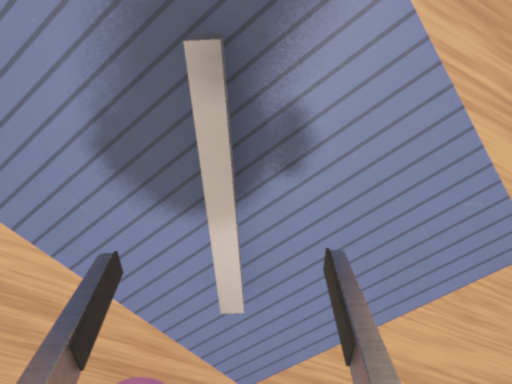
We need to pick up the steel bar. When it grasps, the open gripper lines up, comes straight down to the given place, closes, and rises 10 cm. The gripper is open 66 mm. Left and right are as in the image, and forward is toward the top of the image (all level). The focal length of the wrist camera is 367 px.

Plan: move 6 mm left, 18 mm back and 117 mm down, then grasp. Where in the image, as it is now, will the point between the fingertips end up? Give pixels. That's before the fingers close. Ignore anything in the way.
(226, 151)

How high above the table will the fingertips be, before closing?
3 mm

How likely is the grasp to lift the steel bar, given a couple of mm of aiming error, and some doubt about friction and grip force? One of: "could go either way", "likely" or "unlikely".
likely

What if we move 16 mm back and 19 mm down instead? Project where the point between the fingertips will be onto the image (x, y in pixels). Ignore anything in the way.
(227, 257)

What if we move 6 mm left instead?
(204, 260)
